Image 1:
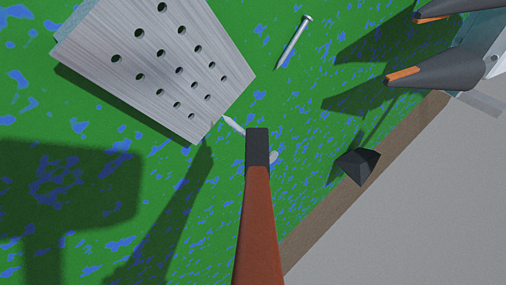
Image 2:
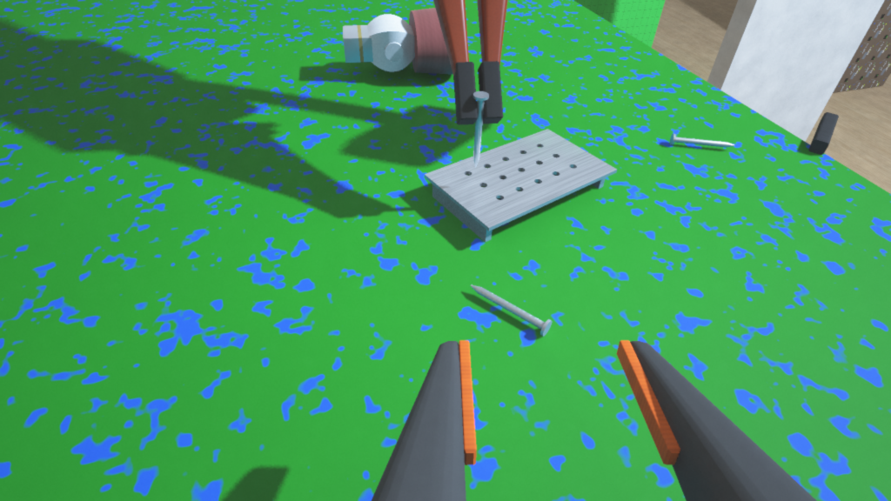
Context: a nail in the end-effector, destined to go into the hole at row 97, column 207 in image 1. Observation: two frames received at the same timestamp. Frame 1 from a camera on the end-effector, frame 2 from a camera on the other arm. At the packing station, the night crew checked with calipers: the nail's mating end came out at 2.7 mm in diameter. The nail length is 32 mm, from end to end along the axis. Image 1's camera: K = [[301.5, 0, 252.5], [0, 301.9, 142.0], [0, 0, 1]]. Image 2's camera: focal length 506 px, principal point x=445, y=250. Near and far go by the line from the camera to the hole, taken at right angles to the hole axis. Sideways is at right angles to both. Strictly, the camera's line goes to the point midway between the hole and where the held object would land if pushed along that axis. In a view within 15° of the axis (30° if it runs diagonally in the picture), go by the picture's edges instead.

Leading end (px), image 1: x=222, y=115
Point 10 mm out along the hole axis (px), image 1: x=221, y=109
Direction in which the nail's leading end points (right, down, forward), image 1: [-0.66, -0.56, 0.49]
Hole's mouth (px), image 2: x=483, y=185
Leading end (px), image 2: x=475, y=167
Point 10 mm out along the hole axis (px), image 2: x=485, y=165
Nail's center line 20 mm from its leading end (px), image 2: x=478, y=123
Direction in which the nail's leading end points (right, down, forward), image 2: [-0.02, 0.74, 0.67]
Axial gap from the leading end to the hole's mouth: 9.6 mm
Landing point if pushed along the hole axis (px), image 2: x=474, y=186
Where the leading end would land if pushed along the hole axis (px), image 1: x=209, y=104

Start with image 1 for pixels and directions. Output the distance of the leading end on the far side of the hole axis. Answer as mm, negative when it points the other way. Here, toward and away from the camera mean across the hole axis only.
3.8

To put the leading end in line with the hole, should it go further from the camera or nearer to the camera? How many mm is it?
3.8 mm nearer

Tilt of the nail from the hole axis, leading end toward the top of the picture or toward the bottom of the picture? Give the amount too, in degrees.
0°
